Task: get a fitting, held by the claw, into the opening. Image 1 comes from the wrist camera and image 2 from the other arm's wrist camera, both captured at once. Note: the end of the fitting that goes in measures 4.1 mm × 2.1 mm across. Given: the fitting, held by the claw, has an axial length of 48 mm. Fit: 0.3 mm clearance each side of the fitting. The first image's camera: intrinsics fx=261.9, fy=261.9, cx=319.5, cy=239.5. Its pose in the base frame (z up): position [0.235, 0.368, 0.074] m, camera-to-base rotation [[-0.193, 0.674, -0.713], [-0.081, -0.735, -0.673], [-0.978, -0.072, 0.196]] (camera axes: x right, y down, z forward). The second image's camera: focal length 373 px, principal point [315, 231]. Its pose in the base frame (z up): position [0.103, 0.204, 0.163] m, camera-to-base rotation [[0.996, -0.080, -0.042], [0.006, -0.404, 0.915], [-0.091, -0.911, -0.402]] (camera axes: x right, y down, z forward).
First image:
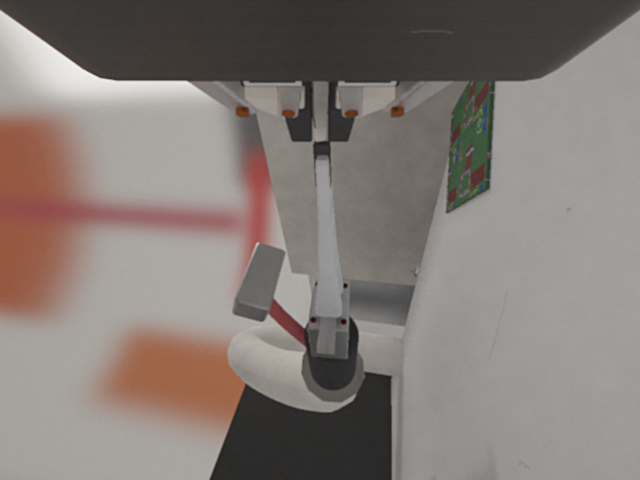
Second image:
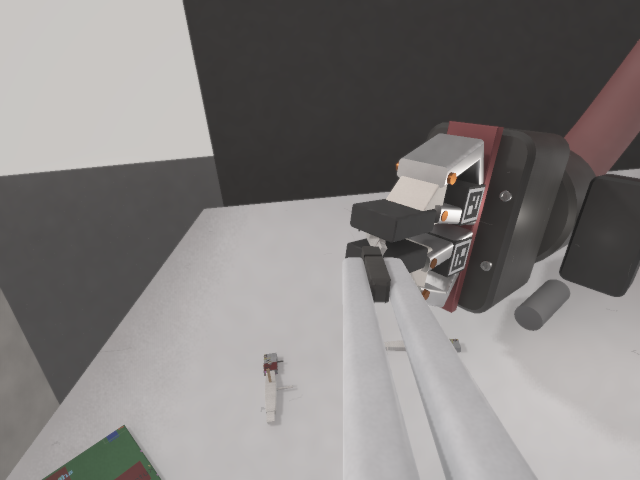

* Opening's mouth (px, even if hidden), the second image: [369, 256]
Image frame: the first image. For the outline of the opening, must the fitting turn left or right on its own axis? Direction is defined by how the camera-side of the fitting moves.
Left
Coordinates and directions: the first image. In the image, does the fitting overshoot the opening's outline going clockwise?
No.
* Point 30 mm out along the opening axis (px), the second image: [360, 225]
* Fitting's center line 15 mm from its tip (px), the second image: [375, 237]
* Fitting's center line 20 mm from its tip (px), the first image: [319, 90]
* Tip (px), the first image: [319, 140]
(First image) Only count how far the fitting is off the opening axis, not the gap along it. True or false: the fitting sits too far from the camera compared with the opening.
False
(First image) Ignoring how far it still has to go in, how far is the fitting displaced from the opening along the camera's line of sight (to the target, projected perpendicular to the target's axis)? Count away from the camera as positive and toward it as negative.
-5 mm
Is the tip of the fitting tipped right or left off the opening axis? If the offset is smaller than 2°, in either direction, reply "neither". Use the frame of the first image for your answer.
Left
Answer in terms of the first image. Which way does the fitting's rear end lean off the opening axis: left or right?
Right
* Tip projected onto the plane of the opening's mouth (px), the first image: [320, 147]
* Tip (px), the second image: [381, 251]
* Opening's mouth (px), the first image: [321, 142]
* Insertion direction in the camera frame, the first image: [0.05, 0.73, 0.68]
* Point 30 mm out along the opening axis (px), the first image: [318, 68]
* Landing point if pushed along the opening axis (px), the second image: [383, 255]
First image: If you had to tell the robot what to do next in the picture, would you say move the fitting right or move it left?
I'd say move it right.
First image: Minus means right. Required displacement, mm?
-1 mm
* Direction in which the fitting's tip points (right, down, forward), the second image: [-0.01, 0.33, -0.94]
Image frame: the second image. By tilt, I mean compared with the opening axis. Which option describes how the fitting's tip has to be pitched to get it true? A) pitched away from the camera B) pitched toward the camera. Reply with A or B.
A
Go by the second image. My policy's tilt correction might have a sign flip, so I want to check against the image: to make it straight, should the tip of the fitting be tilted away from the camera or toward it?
The tip should be tilted away from the camera.
